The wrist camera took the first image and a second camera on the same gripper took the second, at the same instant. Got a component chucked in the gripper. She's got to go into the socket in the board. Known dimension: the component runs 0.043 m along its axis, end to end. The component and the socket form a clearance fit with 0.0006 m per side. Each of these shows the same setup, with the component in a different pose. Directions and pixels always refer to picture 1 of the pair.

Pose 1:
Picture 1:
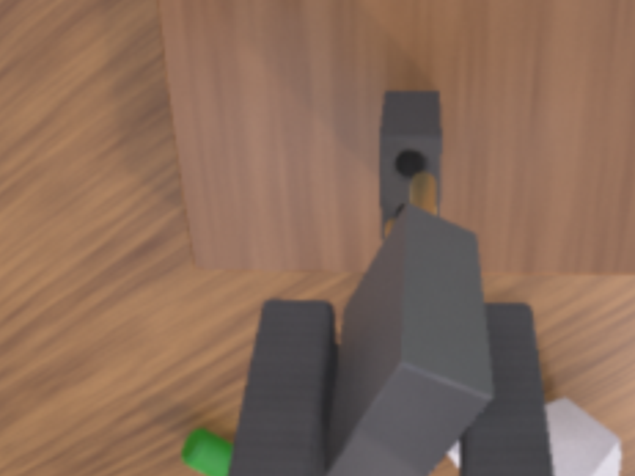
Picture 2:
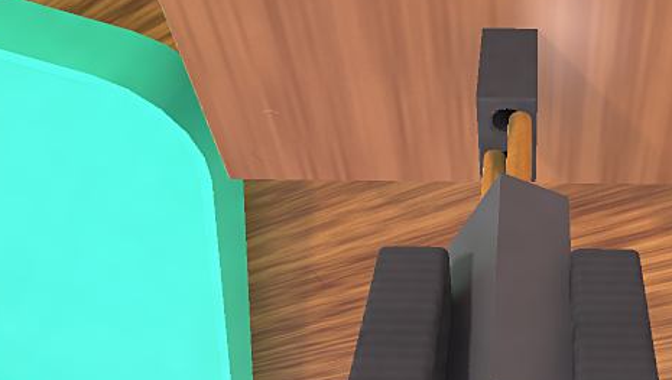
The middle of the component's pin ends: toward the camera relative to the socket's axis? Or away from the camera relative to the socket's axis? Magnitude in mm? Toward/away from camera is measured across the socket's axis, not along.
away, 1.6 mm
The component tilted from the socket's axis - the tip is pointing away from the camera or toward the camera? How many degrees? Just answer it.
0 deg
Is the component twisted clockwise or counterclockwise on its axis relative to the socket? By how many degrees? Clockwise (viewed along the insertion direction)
clockwise, 27 deg
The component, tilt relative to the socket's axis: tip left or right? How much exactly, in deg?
0 deg
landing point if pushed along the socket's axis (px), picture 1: [410, 202]
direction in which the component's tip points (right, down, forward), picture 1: [0.01, -0.51, 0.86]

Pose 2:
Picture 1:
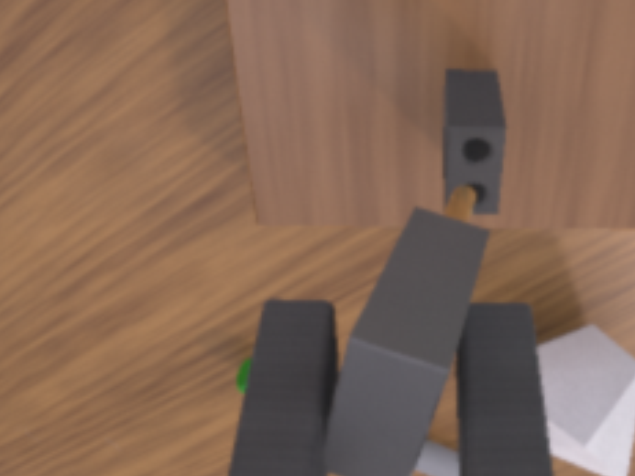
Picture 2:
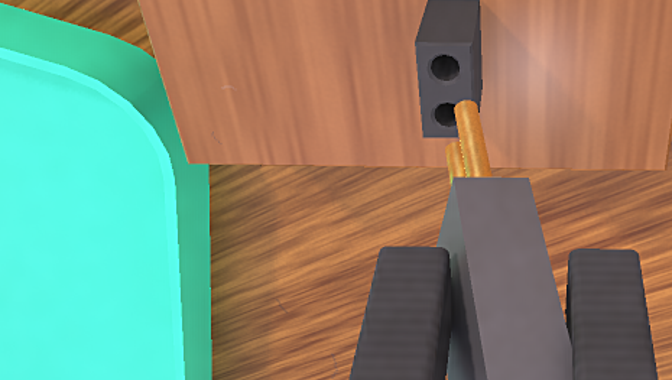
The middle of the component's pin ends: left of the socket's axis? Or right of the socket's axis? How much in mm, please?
left, 3.0 mm
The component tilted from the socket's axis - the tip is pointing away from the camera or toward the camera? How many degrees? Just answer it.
away, 16 deg
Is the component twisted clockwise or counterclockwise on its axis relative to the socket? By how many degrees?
clockwise, 12 deg
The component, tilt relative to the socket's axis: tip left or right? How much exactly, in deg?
right, 10 deg
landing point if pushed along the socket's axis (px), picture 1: [453, 175]
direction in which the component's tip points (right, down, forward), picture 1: [0.21, -0.42, 0.88]

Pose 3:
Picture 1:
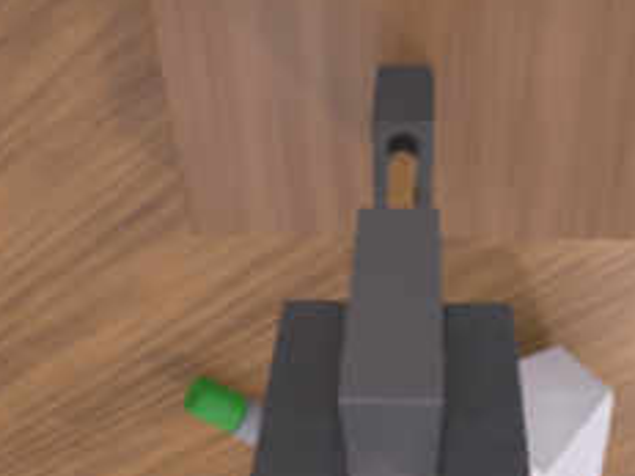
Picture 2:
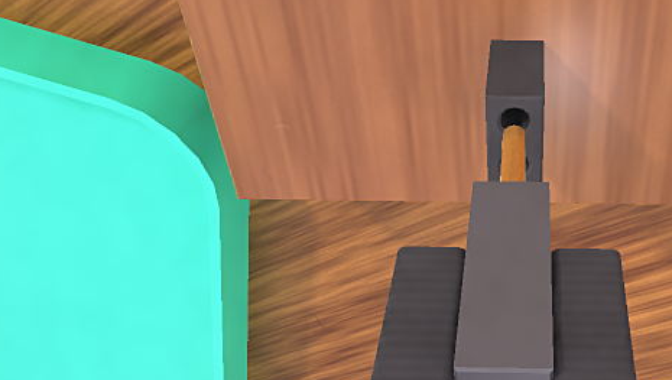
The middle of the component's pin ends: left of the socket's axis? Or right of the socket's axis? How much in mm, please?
0.0 mm
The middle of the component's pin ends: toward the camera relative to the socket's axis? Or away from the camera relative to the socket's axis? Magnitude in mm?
0.0 mm
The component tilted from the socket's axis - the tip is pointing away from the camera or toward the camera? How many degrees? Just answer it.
0 deg
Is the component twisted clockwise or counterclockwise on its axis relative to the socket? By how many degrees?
0 deg
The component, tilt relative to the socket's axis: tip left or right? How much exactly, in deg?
0 deg
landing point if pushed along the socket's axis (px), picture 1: [402, 173]
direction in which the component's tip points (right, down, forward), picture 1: [0.01, -0.61, 0.79]

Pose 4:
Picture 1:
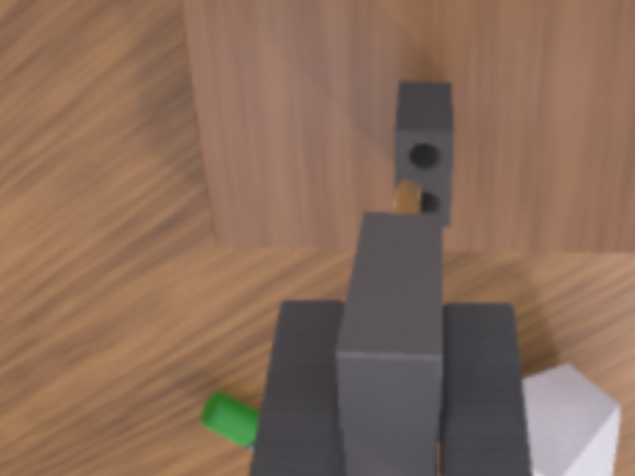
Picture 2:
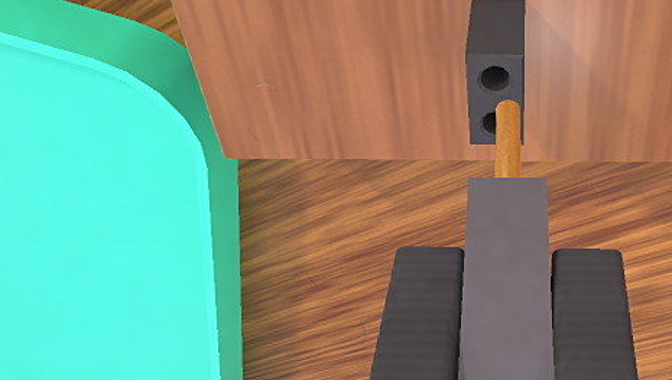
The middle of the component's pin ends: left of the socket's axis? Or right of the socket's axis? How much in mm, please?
left, 2.0 mm
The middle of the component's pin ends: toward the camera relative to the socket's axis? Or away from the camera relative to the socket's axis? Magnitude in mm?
away, 1.1 mm
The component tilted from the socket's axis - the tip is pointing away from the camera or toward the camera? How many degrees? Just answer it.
away, 8 deg
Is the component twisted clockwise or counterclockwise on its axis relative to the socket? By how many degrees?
0 deg
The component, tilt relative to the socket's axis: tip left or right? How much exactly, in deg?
right, 1 deg
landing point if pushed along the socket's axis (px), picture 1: [409, 187]
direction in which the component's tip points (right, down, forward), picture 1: [0.03, -0.45, 0.89]

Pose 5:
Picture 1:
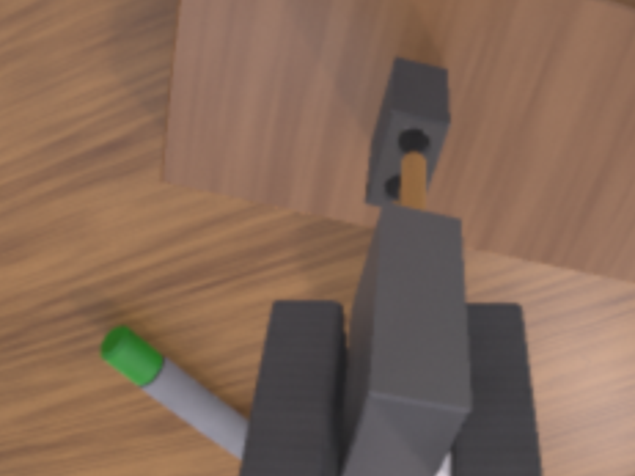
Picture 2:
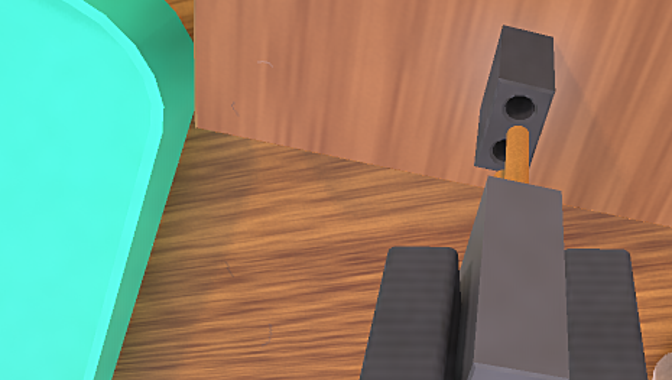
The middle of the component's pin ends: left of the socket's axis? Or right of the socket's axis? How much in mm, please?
right, 0.1 mm
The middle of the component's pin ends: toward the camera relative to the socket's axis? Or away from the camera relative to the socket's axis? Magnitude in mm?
toward, 0.5 mm
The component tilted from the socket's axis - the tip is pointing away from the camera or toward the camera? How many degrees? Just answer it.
0 deg
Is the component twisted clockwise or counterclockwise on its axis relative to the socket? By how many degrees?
0 deg
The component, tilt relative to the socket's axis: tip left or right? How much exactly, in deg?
0 deg
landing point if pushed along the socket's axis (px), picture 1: [406, 163]
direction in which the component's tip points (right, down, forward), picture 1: [0.01, -0.61, 0.79]
